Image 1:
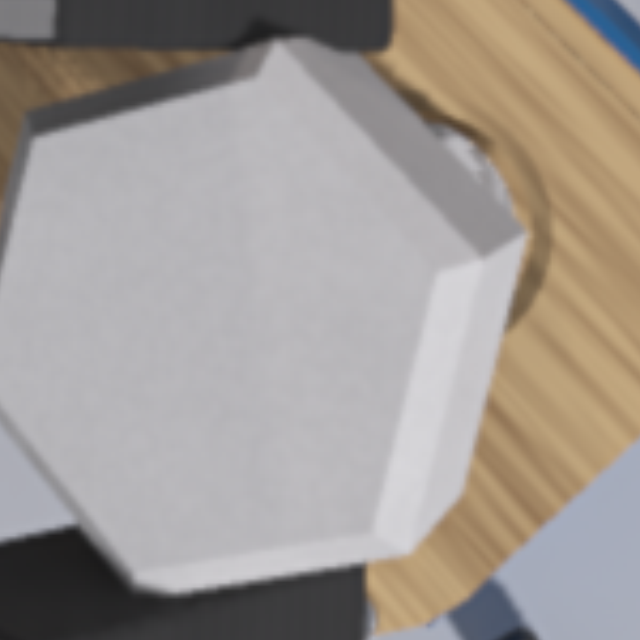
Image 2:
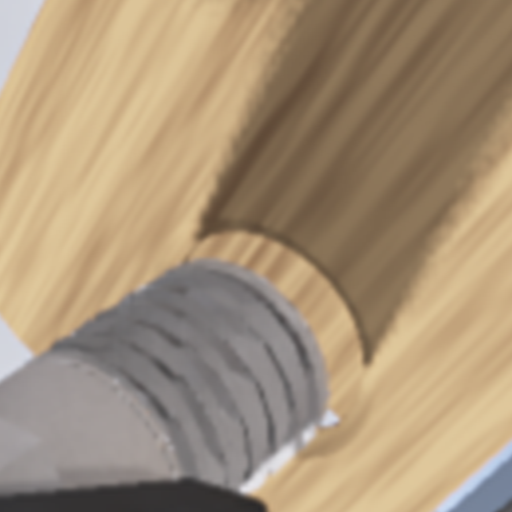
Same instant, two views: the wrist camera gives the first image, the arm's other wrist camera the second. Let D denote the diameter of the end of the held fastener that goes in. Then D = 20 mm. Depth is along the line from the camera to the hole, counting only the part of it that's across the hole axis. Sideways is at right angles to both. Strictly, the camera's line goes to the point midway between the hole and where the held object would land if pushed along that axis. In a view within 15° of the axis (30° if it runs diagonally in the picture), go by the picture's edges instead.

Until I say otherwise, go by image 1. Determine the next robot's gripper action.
It's lined up and straight, so slide it straight in.
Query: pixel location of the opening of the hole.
(417, 224)
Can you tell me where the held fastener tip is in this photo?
(410, 227)
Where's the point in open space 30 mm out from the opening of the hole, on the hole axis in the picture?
(316, 269)
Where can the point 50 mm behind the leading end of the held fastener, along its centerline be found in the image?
(202, 322)
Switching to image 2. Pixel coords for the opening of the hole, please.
(256, 339)
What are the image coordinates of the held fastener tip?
(239, 352)
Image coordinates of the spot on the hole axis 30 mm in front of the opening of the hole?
(36, 504)
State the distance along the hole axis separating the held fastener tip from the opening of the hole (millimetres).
2.6 mm
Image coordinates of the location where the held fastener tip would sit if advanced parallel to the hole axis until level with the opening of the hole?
(256, 339)
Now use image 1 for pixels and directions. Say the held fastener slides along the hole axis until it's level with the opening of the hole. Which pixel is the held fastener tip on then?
(417, 224)
